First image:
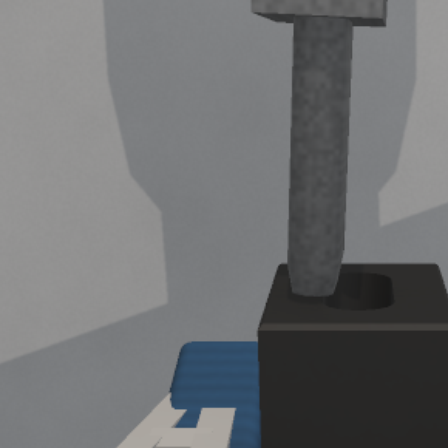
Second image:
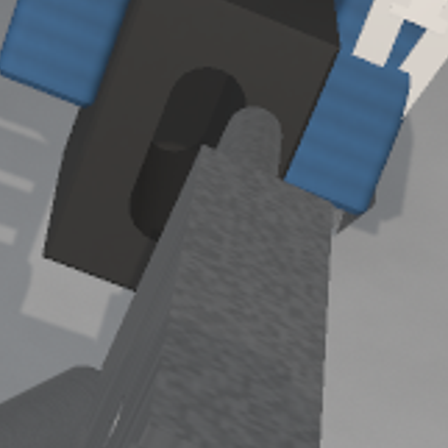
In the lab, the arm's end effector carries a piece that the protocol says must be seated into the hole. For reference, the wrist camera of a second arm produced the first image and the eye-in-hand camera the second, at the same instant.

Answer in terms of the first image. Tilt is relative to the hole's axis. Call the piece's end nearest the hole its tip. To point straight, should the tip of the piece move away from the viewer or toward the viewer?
away
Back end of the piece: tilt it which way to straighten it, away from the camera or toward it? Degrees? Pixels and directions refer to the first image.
Toward the camera, 2.4°
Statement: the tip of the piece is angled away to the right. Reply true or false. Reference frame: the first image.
false
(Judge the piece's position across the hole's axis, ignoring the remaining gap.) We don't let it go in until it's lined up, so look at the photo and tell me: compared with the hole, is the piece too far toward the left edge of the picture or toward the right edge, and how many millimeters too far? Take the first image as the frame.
Toward the left edge, 3.7 mm
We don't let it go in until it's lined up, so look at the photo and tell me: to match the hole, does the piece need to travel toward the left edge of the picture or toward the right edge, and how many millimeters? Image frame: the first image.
Toward the right edge, 3.7 mm
